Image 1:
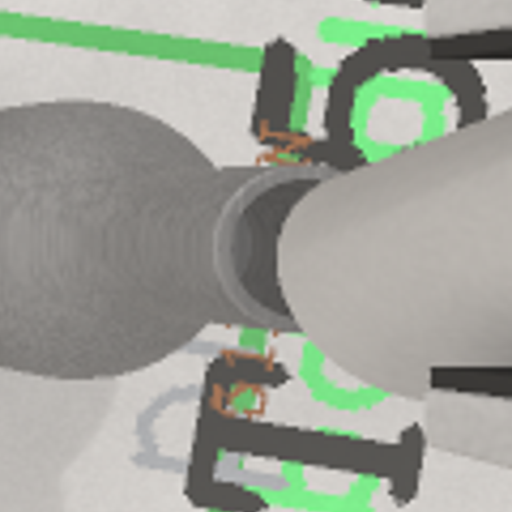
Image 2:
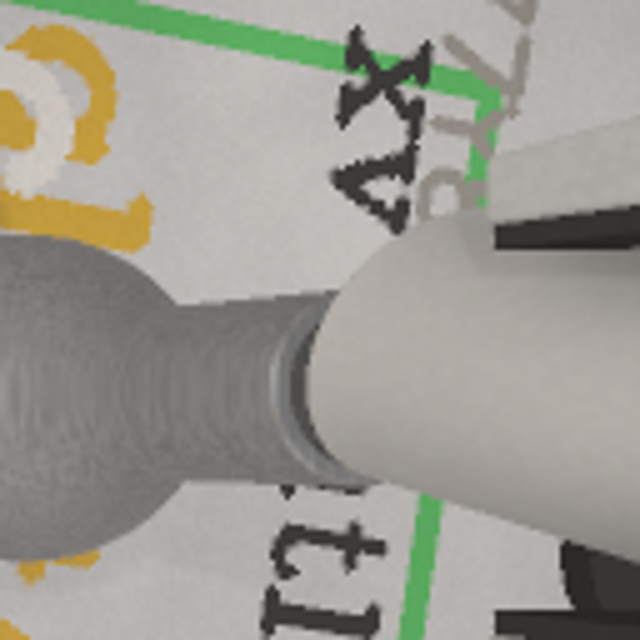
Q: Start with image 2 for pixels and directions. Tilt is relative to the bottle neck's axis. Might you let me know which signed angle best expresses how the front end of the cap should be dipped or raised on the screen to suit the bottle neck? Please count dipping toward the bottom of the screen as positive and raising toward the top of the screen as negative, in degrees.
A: +17°
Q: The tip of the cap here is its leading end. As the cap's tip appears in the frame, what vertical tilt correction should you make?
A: Tip tilted down
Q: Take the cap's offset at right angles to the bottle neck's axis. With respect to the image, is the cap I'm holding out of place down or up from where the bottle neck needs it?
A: up
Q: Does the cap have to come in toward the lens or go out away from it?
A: out
